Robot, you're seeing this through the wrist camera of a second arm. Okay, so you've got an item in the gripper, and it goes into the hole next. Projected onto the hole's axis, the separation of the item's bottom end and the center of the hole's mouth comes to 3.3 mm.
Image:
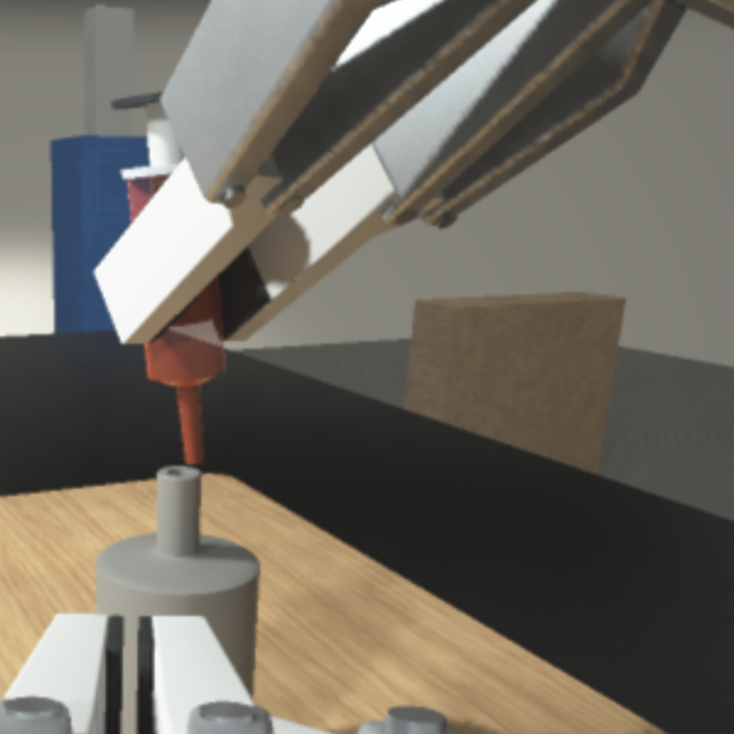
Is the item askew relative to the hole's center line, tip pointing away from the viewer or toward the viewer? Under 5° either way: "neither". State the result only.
neither
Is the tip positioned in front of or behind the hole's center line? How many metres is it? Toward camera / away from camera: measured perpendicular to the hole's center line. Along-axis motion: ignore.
0.0009 m in front
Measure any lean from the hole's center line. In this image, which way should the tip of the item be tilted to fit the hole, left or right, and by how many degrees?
Left, 7 degrees
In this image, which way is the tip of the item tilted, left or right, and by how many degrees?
Right, 7 degrees
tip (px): [194, 461]
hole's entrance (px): [179, 472]
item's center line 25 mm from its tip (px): [186, 364]
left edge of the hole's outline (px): [167, 471]
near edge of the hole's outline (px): [179, 475]
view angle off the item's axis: 72°
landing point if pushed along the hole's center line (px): [194, 473]
